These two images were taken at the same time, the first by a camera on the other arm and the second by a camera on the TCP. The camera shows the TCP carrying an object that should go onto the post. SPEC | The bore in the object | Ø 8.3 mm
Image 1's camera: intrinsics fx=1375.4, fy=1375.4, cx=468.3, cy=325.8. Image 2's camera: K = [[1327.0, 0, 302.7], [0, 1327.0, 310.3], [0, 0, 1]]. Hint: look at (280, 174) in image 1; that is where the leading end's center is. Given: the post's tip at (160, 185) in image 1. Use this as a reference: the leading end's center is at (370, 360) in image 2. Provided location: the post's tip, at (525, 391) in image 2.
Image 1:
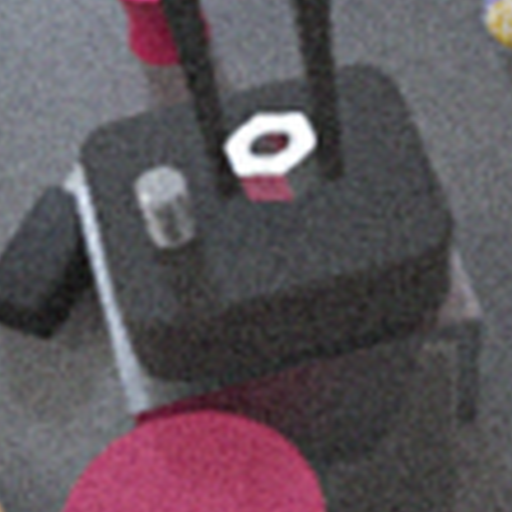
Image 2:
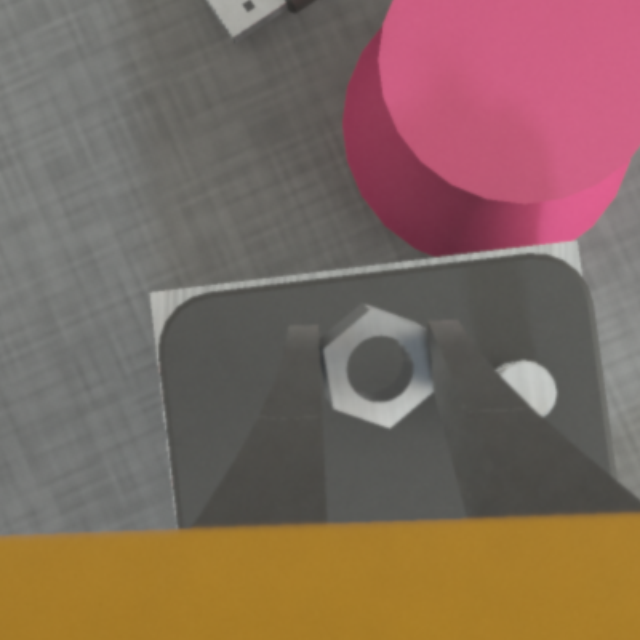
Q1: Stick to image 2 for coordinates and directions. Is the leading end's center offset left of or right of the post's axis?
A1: Left
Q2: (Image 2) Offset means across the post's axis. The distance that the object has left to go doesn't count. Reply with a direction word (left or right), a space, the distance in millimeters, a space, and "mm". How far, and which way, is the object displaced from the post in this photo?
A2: left 20 mm
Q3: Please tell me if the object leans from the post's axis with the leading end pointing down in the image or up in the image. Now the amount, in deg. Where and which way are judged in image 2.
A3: 11 degrees up
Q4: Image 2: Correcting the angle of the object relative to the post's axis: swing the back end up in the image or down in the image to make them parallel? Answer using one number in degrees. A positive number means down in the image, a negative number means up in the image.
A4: -11
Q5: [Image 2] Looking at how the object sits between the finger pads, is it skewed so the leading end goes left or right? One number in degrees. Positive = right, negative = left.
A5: -7
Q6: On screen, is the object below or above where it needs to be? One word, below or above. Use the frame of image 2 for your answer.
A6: above
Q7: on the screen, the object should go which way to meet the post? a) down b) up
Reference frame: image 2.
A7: a
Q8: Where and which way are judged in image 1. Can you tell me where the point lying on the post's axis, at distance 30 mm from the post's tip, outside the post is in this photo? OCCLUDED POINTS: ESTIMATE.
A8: (127, 59)
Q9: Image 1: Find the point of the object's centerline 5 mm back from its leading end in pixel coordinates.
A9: (272, 152)
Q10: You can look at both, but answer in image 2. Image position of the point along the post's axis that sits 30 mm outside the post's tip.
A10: (566, 390)
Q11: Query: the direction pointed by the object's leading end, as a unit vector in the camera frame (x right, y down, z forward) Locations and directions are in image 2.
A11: [-0.12, -0.13, 0.98]
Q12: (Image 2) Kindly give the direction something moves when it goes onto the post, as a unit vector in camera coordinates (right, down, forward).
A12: [0.02, 0.06, 1.00]
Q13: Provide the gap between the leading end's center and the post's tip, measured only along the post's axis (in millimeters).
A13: 3
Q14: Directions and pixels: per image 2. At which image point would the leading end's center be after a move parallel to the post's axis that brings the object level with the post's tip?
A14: (370, 360)
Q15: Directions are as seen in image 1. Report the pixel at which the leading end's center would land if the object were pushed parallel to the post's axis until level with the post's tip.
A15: (282, 185)
